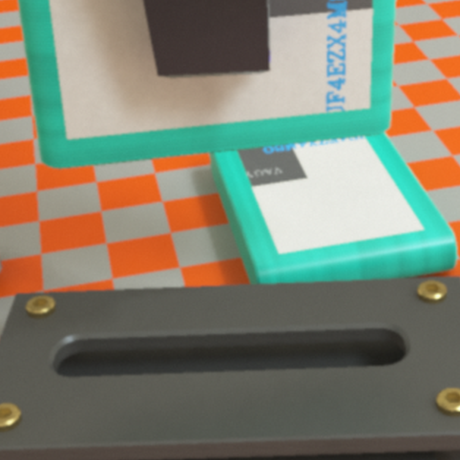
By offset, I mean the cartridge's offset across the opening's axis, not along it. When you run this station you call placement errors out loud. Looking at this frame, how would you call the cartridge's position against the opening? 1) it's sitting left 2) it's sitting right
2

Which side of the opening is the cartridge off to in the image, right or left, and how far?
Right, 1.5 mm

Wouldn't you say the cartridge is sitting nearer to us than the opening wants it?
No

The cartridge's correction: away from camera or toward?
Toward the camera.

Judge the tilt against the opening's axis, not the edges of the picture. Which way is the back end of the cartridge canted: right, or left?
It's canted right.

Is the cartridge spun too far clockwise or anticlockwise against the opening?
anticlockwise

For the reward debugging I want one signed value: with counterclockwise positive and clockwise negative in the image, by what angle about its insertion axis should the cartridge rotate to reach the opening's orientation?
-12°

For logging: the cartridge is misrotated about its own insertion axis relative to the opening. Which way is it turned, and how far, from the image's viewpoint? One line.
counterclockwise 12 degrees
